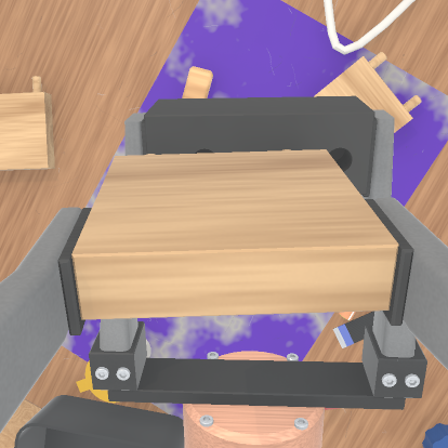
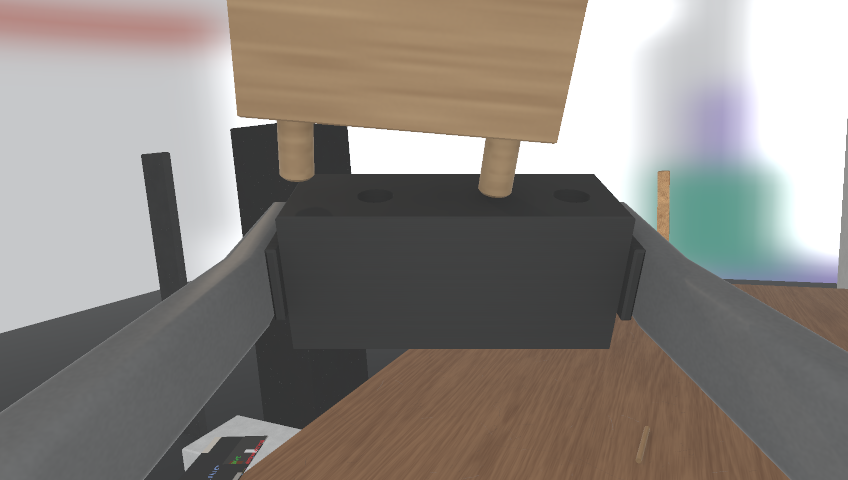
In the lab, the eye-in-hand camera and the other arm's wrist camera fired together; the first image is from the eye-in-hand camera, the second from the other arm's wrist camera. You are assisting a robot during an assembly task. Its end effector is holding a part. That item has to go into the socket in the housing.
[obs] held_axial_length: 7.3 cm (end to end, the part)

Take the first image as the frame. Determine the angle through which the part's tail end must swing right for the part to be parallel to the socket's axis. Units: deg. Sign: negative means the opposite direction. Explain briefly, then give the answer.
Tip at [218, 161]
50 mm back along its center line: [228, 231]
If it were straight, that would be at [208, 222]
The difference has a component of 19.9 px right
At about 4.58 px/mm, that's 19.9 / 4.58 = 4.3 mm
Its tail end leans asin(4.3 / 50) = 5° that way, so its tip points left
=> -5
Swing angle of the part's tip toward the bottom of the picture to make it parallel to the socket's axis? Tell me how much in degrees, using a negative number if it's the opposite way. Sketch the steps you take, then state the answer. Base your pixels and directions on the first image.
Tip at [218, 161]
50 mm back along its center line: [228, 231]
If it were straight, that would be at [208, 222]
The difference has a component of 8.7 px toward the bottom of the picture
At about 4.25 px/mm, that's 8.7 / 4.25 = 2.0 mm
Its tail end leans asin(2.0 / 50) = 2° that way, so its tip points toward the top of the picture
=> +2
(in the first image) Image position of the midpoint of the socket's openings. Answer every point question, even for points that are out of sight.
[271, 160]
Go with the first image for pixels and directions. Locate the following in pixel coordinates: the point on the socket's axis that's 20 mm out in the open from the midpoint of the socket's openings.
[274, 180]
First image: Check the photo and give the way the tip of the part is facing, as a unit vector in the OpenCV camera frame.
[-0.01, -0.44, 0.90]
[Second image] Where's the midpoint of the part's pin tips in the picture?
[396, 184]
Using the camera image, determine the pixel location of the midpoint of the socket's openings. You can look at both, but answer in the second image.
[473, 195]
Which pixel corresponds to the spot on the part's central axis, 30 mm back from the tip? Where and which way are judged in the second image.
[406, 27]
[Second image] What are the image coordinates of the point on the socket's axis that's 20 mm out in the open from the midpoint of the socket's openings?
[478, 96]
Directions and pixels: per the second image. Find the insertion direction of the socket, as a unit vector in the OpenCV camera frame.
[0.00, 0.90, 0.44]
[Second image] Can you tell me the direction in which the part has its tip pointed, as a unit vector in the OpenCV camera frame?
[-0.09, 0.87, 0.48]
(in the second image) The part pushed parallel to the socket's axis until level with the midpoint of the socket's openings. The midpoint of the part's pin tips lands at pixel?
[396, 195]
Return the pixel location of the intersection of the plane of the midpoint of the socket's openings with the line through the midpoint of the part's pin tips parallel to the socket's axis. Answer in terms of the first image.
[219, 159]
